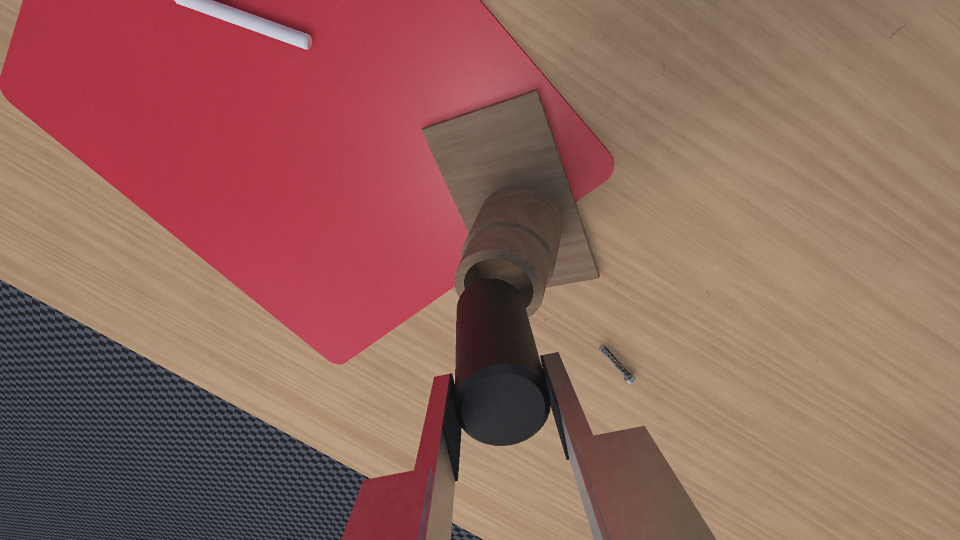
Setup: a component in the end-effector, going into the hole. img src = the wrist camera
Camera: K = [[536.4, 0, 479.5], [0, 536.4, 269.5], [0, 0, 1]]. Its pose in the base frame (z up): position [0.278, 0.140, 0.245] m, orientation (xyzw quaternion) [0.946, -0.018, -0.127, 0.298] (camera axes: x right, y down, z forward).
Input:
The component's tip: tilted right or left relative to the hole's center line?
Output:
left
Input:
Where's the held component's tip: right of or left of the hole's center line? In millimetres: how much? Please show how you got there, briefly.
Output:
Tip at (490, 308), hole at (498, 288)
Gap along the axis ≈ 12.3 mm
Pushed straight in, it lands at (496, 291)
Its miss has a component of 0.8 px left
Scale that way ≈ 2.26 px/mm
Offset = 0.8 / 2.26 = 0.4 mm
Answer: left, 0.4 mm
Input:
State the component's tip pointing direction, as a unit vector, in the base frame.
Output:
[-0.28, -0.24, -0.93]
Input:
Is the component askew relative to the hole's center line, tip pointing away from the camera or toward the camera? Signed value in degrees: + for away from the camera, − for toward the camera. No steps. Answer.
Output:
19
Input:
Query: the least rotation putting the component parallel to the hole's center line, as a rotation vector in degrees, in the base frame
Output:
[14, -17, 0]
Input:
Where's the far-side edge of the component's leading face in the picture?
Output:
(483, 334)
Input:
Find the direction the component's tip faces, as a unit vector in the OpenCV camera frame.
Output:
[-0.03, -0.34, 0.94]
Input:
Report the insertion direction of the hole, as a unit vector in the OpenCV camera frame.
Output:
[0.23, -0.57, 0.79]
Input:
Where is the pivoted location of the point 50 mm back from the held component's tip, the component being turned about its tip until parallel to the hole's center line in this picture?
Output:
(460, 397)
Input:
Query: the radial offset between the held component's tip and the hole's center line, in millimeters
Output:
1.7 mm
